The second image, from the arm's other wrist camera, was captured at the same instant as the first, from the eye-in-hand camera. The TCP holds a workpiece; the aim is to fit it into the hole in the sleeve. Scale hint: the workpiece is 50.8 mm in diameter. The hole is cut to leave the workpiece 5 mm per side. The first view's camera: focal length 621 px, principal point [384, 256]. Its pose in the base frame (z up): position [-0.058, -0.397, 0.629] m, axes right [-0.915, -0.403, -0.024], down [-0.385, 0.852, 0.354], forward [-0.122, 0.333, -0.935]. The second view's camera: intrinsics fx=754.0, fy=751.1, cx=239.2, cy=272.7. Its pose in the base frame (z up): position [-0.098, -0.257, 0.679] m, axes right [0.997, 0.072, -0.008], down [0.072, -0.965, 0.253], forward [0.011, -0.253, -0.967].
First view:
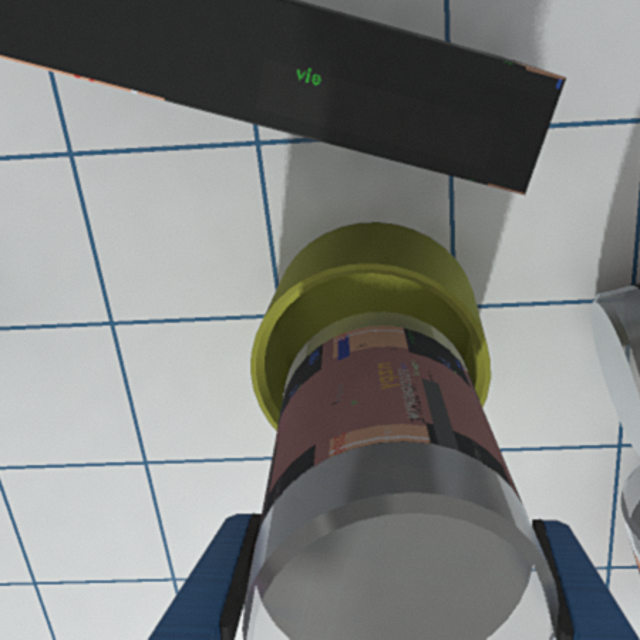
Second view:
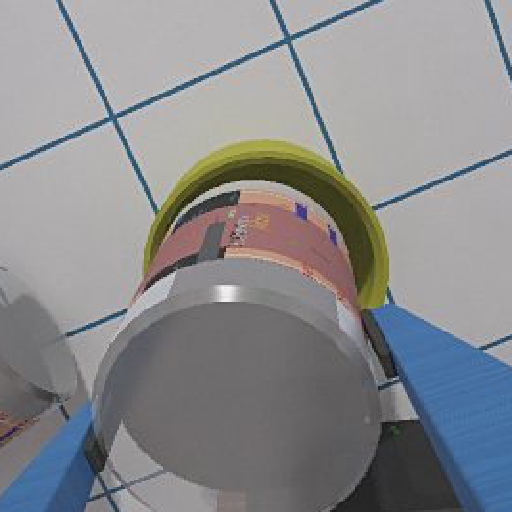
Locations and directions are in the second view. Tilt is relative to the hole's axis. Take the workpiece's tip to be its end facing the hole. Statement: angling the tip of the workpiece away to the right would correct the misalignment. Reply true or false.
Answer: false
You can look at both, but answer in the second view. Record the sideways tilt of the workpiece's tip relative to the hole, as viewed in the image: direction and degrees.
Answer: Right, 3°
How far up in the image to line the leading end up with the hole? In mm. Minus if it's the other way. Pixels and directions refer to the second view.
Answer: -2
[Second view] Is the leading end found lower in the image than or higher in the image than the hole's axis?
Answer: Higher
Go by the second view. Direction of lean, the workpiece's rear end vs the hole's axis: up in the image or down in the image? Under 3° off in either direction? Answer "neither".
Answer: Down
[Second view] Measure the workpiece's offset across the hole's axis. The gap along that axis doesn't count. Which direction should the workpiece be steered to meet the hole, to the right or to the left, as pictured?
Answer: It should be steered to the right.
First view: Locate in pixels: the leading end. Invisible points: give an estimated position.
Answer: [377, 394]
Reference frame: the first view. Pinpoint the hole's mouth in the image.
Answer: [370, 375]
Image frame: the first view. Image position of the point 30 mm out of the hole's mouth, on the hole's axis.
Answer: [364, 443]
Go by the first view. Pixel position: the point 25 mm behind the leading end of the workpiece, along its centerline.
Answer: [383, 446]
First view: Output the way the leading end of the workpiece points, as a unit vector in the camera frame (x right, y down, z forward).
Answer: [-0.06, -0.28, 0.96]
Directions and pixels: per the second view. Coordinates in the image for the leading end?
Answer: [254, 270]
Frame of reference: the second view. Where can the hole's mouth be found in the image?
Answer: [265, 274]
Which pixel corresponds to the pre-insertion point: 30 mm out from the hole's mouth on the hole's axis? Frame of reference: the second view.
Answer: [268, 306]
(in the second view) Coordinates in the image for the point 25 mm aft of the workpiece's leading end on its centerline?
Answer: [249, 307]
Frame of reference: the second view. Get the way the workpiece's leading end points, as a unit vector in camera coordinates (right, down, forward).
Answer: [0.06, -0.35, 0.93]
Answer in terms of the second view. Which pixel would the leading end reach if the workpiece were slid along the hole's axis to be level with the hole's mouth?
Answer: [254, 266]
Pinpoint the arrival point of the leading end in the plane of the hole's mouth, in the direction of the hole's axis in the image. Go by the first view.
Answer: [378, 385]
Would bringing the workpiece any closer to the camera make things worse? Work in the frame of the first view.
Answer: No
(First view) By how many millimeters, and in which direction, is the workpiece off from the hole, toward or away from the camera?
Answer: 3 mm away from the camera
